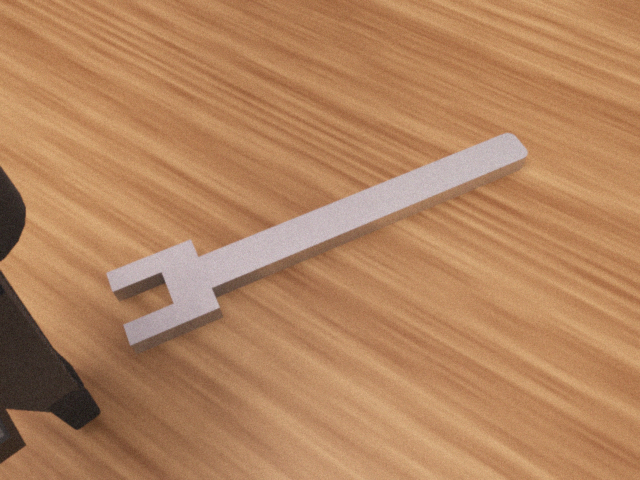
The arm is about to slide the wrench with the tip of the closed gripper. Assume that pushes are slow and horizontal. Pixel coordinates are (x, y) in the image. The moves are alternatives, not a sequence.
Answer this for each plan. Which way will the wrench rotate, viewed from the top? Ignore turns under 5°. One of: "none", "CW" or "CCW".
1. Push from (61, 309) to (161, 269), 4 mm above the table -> none
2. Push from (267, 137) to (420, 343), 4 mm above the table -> CW
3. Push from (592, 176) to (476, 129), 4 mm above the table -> CCW
